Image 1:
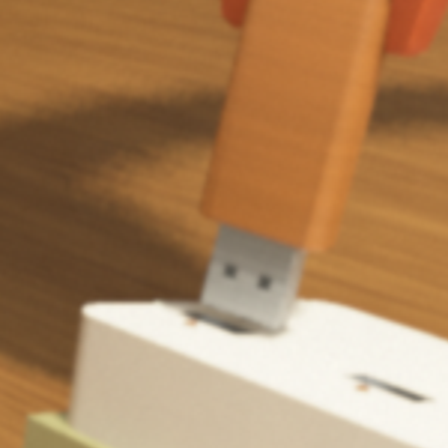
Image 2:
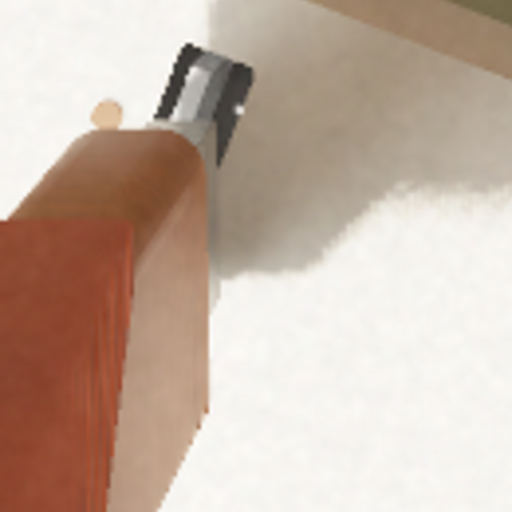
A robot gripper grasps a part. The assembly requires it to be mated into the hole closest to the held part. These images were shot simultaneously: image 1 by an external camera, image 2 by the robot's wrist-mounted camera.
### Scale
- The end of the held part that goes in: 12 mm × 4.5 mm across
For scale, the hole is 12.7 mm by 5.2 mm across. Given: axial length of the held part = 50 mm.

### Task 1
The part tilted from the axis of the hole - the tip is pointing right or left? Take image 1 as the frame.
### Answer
left
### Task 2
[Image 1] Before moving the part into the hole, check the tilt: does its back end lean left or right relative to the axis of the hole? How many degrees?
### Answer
right, 4 deg
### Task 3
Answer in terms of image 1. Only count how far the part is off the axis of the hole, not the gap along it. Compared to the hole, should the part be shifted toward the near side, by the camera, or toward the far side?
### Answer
Toward the far side, 1.0 mm.
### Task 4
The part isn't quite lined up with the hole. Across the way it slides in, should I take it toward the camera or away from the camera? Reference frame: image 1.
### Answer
away
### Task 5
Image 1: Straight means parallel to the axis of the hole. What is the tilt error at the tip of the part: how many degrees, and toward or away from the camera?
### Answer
3° away from the camera
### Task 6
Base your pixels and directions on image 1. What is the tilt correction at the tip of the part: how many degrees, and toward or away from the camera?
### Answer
3° toward the camera
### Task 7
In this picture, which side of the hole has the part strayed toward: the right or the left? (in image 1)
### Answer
It has strayed toward the right.
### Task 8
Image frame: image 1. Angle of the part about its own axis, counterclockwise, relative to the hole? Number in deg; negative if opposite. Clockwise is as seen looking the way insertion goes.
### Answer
21
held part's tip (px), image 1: [244, 314]
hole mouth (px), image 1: [217, 324]
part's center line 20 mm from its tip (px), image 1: [279, 174]
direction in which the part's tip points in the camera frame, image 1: [-0.21, 0.90, 0.39]
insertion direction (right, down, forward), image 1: [-0.15, 0.93, 0.33]
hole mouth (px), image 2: [185, 146]
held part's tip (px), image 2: [184, 210]
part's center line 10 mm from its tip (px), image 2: [145, 269]
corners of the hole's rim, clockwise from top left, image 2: [183, 40], [257, 69], [187, 251], [112, 222]
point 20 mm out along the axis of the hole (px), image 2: [112, 231]
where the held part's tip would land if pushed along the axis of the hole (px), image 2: [191, 201]
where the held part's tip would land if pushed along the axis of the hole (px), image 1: [241, 329]
